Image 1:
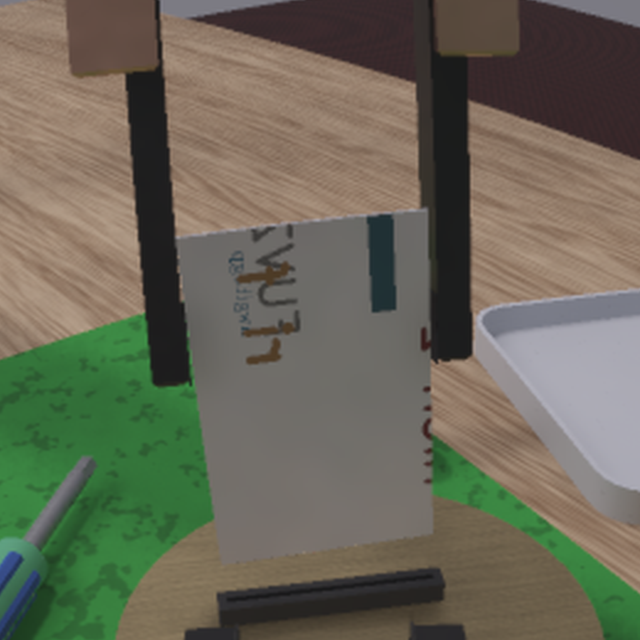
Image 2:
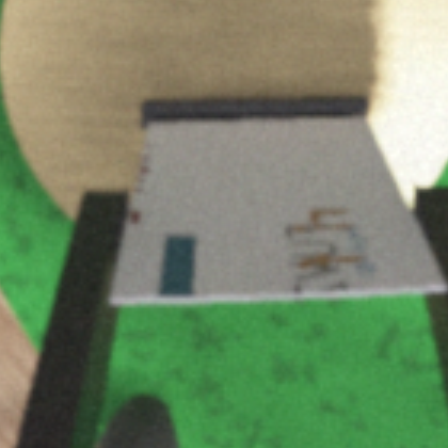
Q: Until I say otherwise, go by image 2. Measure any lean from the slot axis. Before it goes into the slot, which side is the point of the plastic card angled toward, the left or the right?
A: It's angled toward the left.
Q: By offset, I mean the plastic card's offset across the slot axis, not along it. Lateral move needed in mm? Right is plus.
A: -1 mm
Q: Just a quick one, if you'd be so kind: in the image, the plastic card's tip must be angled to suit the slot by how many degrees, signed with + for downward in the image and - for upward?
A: +4°
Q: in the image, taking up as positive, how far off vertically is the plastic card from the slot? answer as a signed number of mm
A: +3 mm
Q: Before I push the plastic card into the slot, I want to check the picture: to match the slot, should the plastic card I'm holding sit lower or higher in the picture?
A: lower
